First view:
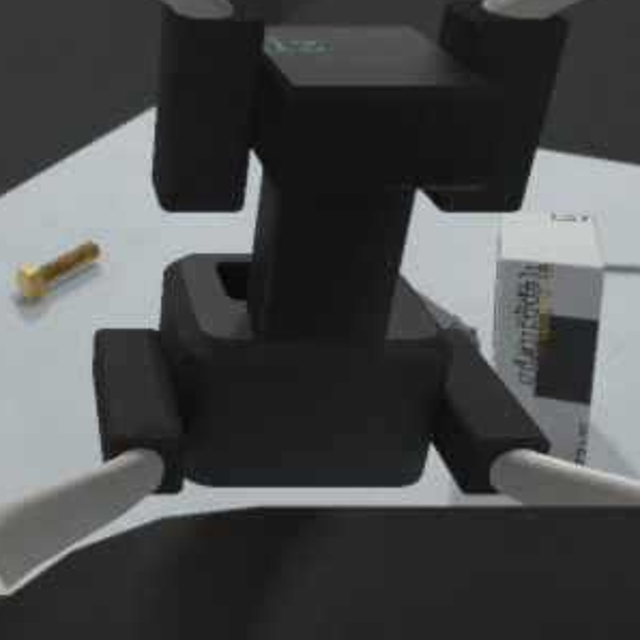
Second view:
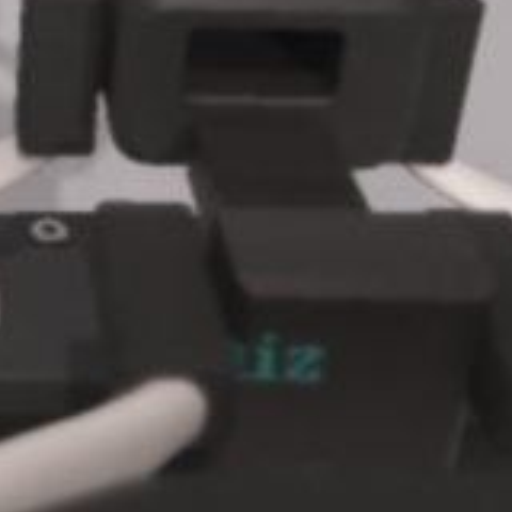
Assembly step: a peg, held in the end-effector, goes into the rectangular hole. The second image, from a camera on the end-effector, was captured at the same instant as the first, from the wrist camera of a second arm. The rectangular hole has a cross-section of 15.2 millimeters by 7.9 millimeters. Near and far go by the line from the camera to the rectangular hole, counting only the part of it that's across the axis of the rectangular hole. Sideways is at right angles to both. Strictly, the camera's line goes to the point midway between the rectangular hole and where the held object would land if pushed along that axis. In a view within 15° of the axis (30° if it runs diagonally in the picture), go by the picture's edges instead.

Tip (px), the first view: (313, 325)
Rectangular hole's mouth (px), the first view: (283, 280)
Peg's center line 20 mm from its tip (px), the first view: (339, 164)
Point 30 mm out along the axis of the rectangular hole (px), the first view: (317, 47)
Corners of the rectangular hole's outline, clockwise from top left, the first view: (215, 262), (334, 262), (357, 299), (229, 299)
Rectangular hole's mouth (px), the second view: (263, 65)
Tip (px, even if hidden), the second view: (257, 150)
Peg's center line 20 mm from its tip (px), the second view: (310, 284)
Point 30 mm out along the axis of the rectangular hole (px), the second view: (355, 268)
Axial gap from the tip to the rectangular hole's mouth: 0.5 mm
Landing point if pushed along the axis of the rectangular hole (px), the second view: (256, 147)
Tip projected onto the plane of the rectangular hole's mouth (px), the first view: (312, 328)
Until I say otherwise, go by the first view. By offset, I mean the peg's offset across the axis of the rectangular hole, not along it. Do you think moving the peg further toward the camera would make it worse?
Yes
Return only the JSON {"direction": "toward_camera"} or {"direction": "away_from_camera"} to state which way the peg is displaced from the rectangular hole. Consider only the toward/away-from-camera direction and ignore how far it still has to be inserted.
{"direction": "toward_camera"}
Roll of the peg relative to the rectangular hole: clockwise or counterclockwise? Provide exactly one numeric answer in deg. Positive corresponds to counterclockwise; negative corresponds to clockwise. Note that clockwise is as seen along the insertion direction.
0
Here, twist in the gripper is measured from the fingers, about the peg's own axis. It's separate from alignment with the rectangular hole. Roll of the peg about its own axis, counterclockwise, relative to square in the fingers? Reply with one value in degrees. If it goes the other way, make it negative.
0
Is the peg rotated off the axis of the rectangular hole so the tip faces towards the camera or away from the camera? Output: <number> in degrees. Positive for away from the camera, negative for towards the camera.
0
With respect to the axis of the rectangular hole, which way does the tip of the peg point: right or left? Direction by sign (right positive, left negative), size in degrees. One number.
0
